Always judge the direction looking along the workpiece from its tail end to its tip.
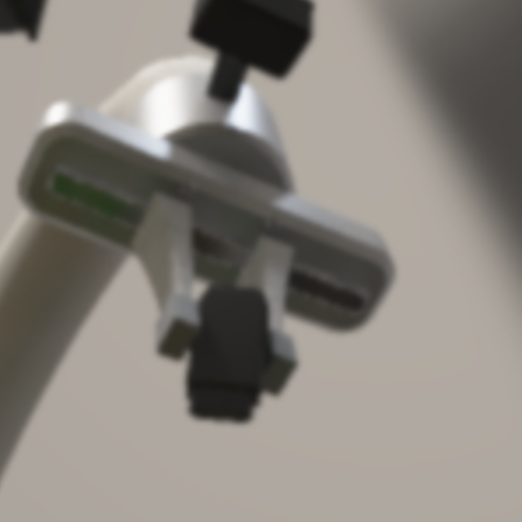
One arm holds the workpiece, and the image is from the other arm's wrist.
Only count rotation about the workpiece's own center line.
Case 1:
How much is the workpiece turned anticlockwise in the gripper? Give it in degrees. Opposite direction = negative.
-25.9
